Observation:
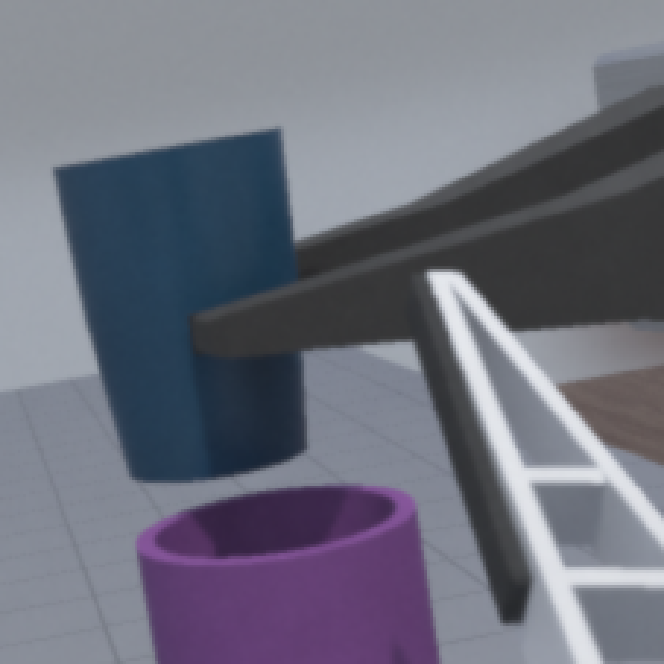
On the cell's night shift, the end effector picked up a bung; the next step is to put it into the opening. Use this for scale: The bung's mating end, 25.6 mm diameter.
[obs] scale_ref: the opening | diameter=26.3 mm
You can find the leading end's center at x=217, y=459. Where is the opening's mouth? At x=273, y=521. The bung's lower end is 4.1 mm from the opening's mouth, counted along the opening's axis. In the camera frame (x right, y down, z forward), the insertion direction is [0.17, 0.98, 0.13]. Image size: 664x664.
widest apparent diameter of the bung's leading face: 181 px
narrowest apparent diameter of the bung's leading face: 36 px
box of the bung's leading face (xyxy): [128, 437, 307, 483]
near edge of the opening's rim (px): x=281, y=553
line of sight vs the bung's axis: 78°
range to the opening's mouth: 17.0 cm
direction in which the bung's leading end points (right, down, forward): [0.17, 0.98, 0.13]
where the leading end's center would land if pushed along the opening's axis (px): x=223, y=492
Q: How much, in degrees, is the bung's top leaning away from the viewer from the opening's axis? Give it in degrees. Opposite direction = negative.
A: 0
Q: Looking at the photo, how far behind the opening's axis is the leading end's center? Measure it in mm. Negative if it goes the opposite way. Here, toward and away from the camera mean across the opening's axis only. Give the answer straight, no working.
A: 18
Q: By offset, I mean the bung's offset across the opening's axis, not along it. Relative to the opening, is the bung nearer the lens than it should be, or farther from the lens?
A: Farther
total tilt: 0°
